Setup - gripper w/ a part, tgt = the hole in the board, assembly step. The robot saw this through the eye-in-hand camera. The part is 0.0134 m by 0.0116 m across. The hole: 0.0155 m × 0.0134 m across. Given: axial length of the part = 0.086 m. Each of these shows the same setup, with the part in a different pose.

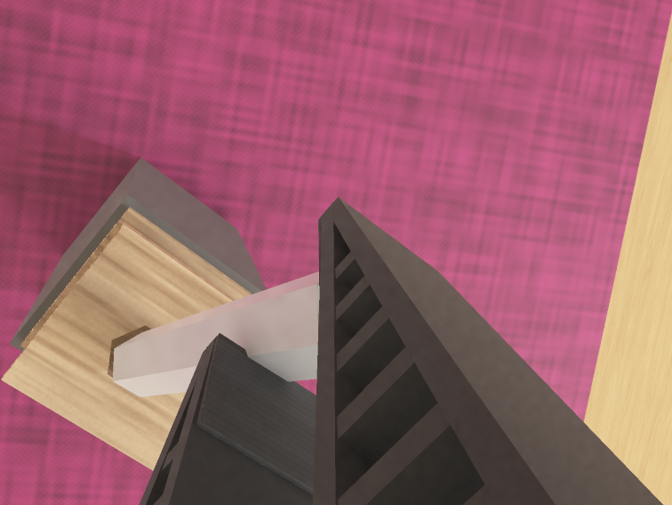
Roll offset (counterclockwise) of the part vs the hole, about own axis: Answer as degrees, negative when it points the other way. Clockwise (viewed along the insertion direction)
2
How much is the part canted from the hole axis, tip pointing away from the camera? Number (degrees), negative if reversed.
26
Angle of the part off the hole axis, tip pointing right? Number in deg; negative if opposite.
-17
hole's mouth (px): (141, 359)
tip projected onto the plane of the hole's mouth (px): (140, 359)
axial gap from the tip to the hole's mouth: 3.0 mm

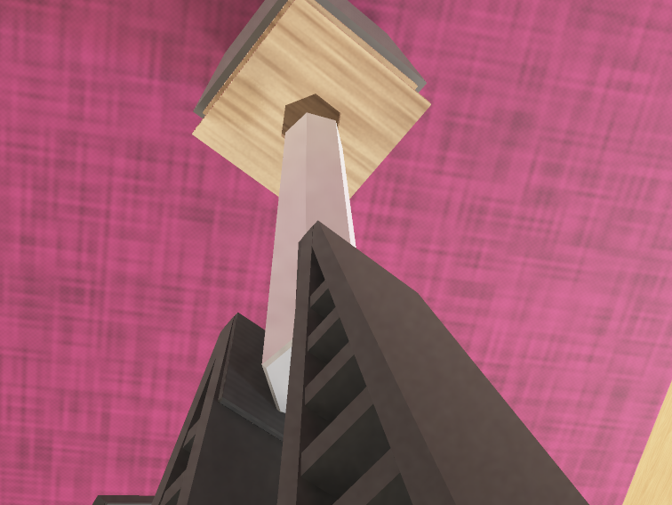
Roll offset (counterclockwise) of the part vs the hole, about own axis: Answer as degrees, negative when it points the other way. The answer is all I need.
23
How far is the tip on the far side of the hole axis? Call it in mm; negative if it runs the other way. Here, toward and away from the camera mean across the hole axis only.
0.6
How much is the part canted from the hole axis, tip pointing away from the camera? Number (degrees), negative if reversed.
-1
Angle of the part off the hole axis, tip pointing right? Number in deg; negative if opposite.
1
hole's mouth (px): (310, 124)
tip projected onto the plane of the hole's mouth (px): (313, 127)
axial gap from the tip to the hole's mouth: 10.5 mm
